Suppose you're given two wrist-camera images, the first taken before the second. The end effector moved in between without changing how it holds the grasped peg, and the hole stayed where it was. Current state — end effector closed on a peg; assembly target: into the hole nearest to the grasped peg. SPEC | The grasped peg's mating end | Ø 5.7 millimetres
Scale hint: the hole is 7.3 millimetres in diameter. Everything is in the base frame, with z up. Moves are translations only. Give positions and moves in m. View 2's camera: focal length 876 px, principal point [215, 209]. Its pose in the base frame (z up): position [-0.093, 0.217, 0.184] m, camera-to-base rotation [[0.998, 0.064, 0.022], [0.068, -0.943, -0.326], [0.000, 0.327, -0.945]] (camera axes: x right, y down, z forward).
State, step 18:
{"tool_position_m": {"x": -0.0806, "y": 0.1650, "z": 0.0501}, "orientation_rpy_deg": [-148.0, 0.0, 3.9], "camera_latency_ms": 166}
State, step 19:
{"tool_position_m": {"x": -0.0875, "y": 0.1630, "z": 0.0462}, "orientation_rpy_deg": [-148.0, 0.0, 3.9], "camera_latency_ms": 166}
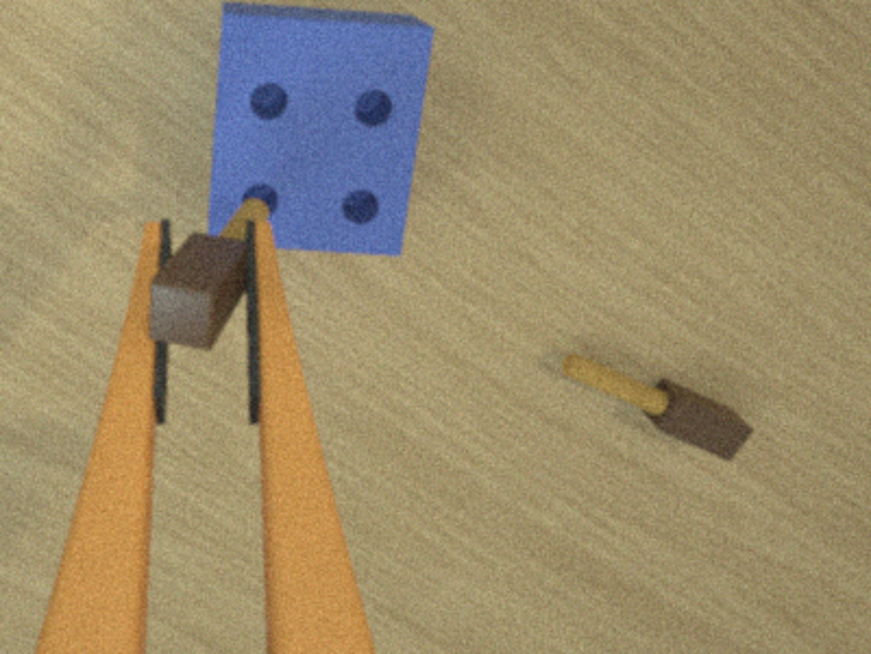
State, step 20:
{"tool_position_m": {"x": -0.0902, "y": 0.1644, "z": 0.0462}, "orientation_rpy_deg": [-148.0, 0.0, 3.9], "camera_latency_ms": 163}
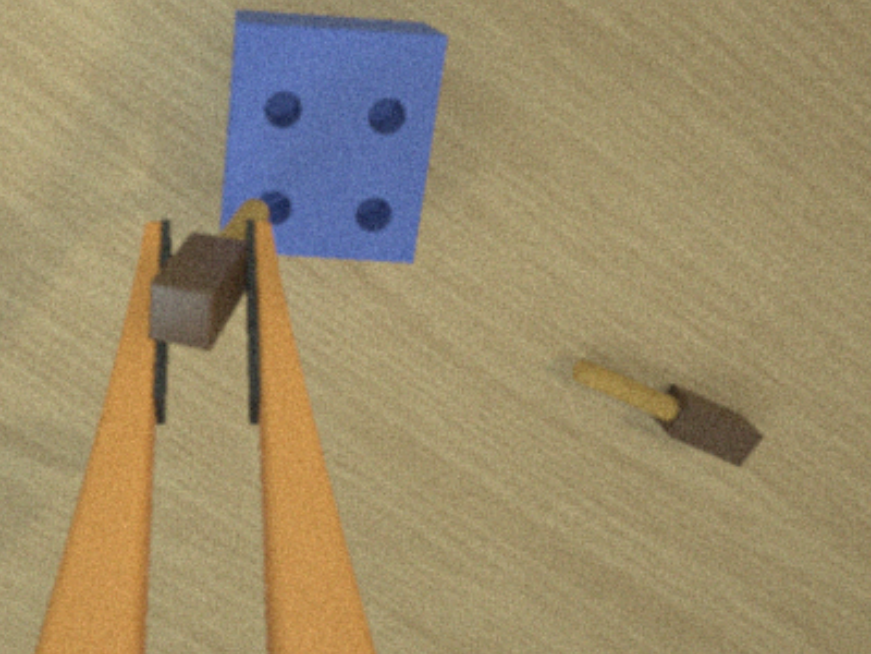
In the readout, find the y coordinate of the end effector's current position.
0.1644
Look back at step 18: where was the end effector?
{"x": -0.0806, "y": 0.1650, "z": 0.0501}
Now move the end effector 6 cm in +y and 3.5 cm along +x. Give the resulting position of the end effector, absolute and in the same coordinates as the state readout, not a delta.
{"x": -0.0552, "y": 0.2244, "z": 0.0462}
